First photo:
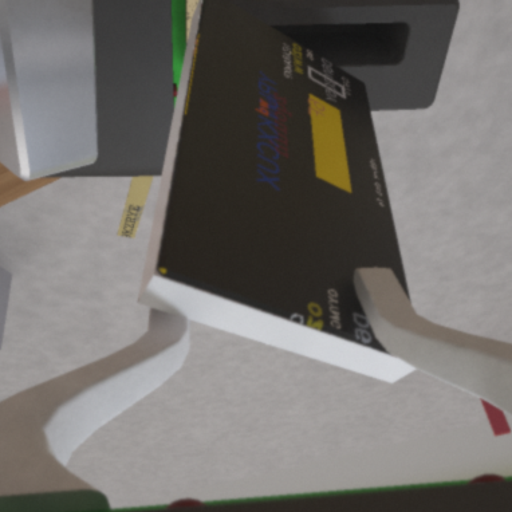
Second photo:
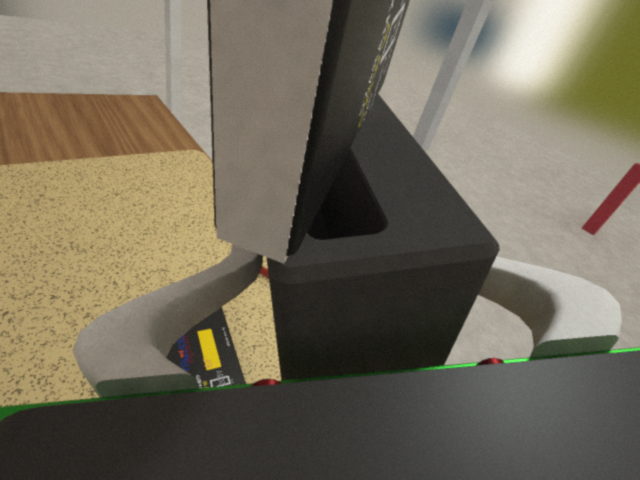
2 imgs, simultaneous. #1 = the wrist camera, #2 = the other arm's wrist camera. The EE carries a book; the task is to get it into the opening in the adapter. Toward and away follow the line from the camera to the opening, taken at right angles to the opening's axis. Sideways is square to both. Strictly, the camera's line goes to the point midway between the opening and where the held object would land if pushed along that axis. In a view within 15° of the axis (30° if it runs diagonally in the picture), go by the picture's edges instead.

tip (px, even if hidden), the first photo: (283, 52)
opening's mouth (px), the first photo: (316, 46)
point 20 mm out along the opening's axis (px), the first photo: (327, 66)
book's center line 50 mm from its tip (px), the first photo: (286, 143)
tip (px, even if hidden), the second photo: (324, 136)
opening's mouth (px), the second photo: (314, 140)
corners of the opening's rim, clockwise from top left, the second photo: (272, 89), (318, 87), (389, 230), (308, 239)
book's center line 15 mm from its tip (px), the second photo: (342, 51)
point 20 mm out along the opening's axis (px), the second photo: (315, 41)
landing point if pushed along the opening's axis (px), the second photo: (323, 170)
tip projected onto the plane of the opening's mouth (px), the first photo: (280, 45)
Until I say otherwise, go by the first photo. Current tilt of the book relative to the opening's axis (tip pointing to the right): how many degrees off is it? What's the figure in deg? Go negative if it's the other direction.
+9.8
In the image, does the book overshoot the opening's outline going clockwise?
Yes.
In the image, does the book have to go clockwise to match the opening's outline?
No.
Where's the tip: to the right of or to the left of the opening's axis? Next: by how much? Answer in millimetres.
left, 11 mm
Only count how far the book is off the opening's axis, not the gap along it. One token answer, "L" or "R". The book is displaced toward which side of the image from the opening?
L
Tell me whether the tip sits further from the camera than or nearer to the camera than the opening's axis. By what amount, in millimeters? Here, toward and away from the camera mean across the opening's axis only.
nearer, 7 mm
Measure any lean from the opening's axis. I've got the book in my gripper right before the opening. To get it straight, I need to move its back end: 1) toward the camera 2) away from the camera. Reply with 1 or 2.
1
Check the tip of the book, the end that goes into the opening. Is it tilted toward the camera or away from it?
Toward the camera
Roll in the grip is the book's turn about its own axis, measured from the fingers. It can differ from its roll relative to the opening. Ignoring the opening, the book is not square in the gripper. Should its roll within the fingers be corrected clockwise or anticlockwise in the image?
Anticlockwise
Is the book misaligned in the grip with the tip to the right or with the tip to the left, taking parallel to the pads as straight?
right
